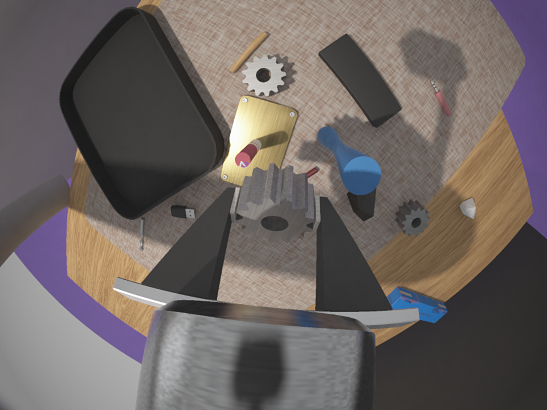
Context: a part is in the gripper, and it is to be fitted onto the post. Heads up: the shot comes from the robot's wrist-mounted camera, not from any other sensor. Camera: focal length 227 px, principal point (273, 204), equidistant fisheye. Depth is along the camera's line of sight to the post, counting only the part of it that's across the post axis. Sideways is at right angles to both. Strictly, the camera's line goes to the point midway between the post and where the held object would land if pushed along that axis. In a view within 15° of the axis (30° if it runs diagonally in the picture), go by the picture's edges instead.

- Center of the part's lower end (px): (278, 189)
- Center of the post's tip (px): (242, 160)
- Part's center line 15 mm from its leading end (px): (275, 212)
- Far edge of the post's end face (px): (239, 166)
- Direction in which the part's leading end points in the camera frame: [0.09, -0.79, 0.61]
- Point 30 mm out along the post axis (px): (232, 172)
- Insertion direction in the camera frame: [0.09, -0.44, 0.90]
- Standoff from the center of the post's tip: 49 mm
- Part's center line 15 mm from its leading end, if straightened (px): (275, 201)
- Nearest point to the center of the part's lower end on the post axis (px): (223, 182)
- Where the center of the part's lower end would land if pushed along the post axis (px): (282, 165)

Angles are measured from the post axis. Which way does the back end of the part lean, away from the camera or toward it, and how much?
Away from the camera, 24 degrees.

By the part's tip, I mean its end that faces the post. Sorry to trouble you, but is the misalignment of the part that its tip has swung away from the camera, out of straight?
No

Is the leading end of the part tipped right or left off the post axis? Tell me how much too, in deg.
11 degrees left
